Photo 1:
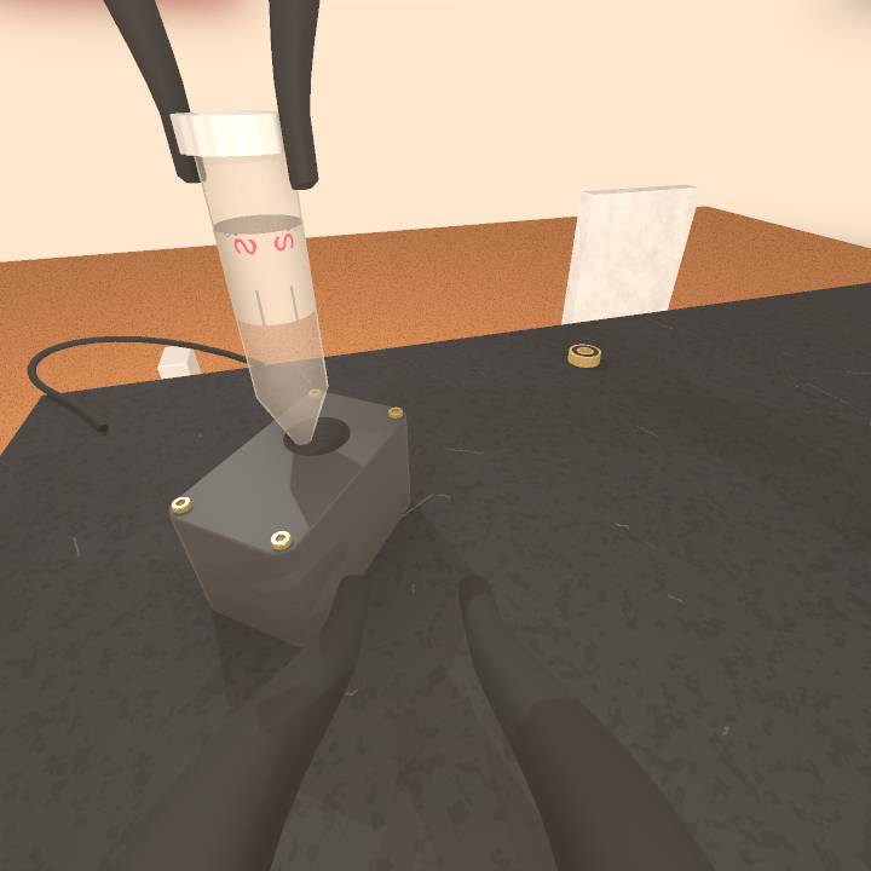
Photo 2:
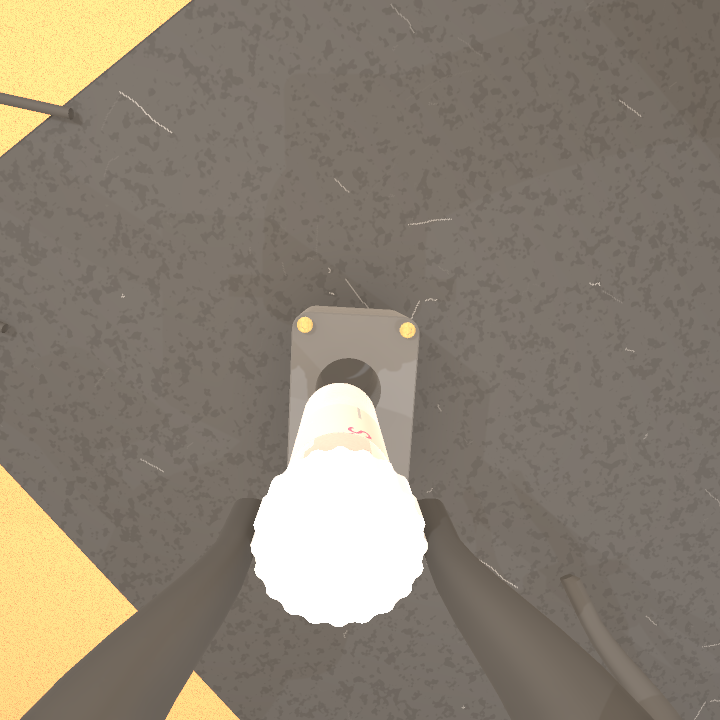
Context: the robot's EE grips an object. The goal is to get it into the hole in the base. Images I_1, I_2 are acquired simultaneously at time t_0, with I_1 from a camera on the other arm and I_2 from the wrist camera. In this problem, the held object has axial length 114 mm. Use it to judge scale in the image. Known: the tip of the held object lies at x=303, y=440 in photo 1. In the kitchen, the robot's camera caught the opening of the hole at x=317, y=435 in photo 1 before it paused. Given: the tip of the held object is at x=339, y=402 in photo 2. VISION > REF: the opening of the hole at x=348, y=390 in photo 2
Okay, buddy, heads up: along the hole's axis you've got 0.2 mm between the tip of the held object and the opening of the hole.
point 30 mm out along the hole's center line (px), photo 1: x=305, y=372
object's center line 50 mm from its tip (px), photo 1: x=279, y=327
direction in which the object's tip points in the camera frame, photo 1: [0.01, 0.81, 0.58]
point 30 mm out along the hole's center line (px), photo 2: x=349, y=408
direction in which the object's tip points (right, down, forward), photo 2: [-0.04, -0.16, 0.99]
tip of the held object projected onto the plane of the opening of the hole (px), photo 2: x=339, y=402
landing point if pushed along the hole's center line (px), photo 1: x=303, y=440

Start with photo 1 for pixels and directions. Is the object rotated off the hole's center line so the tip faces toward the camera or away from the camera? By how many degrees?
0°

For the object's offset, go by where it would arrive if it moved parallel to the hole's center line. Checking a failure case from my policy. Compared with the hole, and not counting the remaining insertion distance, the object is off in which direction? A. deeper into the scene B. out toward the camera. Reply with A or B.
B

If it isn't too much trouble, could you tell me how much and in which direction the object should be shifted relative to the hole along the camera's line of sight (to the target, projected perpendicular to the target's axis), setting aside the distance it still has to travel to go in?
1.7 mm away from the camera

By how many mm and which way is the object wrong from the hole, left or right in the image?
6.0 mm left

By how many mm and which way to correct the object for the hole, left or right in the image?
6.0 mm right
